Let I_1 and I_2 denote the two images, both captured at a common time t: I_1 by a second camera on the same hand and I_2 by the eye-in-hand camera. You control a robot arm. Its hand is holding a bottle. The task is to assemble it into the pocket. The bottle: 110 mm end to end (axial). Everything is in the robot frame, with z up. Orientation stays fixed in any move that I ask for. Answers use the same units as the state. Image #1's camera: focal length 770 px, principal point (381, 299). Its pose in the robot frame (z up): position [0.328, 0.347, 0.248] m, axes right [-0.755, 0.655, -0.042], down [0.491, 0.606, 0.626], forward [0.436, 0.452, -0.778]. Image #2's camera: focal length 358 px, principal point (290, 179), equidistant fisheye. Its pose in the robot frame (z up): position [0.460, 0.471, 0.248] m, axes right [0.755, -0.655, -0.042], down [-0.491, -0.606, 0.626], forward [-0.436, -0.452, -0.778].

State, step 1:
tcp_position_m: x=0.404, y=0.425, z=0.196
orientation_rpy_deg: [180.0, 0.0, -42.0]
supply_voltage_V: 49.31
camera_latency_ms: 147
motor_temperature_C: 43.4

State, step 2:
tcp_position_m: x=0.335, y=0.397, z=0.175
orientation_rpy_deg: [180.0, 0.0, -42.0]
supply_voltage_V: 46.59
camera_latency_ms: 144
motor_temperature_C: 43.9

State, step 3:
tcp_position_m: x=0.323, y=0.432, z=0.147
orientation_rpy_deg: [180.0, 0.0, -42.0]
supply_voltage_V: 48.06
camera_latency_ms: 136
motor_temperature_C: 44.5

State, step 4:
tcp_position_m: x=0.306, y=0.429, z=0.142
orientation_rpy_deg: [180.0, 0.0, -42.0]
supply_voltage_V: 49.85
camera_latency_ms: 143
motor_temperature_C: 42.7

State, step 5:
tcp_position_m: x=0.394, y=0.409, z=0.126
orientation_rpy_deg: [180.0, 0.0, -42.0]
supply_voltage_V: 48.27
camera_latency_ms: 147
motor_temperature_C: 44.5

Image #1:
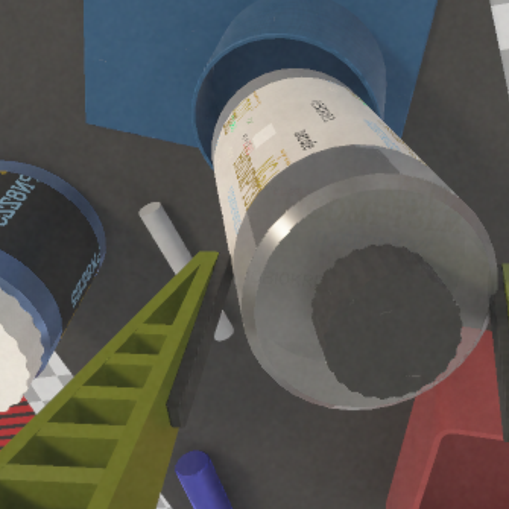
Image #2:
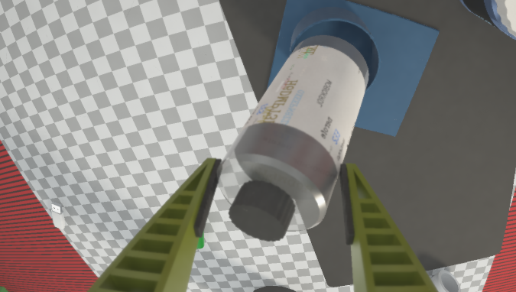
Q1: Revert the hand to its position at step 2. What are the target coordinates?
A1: x=0.335, y=0.397, z=0.175
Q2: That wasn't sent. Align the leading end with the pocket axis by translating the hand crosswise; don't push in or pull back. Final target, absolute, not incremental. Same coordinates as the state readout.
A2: x=0.397, y=0.406, z=0.126
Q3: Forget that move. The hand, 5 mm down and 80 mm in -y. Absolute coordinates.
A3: x=0.394, y=0.329, z=0.121
